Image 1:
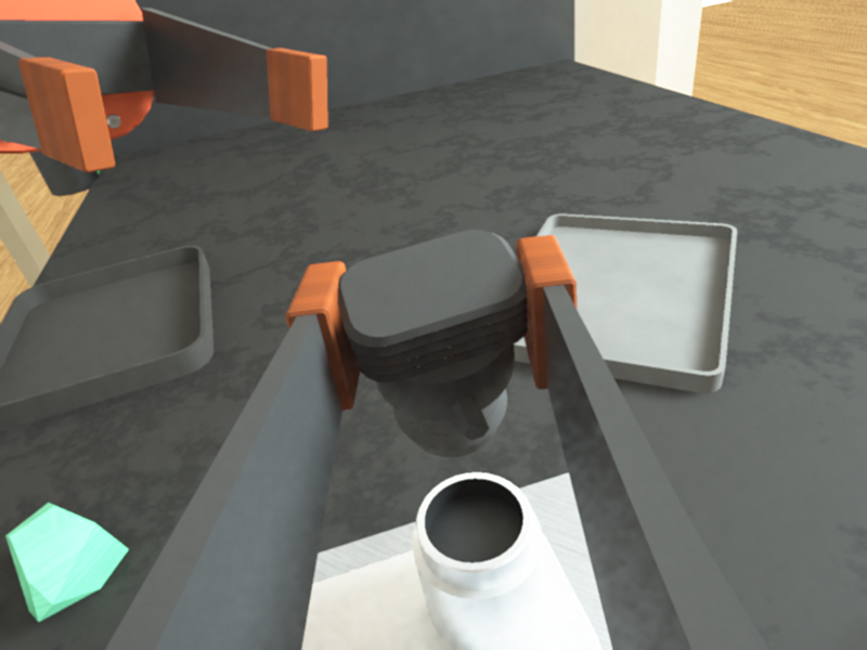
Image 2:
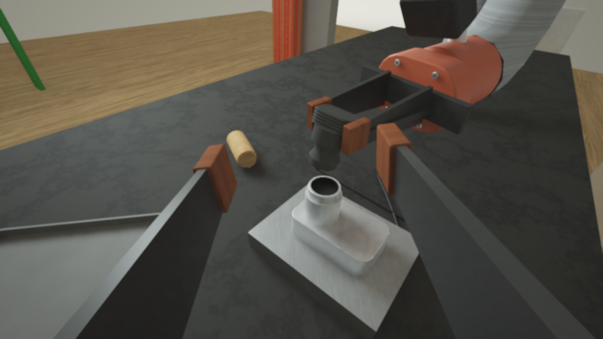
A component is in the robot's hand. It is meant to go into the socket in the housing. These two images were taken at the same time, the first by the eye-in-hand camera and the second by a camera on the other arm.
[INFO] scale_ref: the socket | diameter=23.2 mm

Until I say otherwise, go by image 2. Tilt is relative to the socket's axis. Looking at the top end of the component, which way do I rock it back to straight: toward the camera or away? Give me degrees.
Toward the camera, 9°
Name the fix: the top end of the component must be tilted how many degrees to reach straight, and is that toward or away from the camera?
9 degrees toward the camera
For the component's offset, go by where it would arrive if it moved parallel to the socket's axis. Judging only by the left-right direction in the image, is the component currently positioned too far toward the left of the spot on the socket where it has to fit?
Yes
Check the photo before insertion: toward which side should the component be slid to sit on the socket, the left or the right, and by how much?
The right, 3.6 mm
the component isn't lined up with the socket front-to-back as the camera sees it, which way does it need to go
back, away from the camera
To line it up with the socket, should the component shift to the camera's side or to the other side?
the other side
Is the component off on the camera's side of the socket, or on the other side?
the camera's side
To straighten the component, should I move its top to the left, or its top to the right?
Top to the left
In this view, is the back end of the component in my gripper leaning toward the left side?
No
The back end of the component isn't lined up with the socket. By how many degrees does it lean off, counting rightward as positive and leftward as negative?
+9°
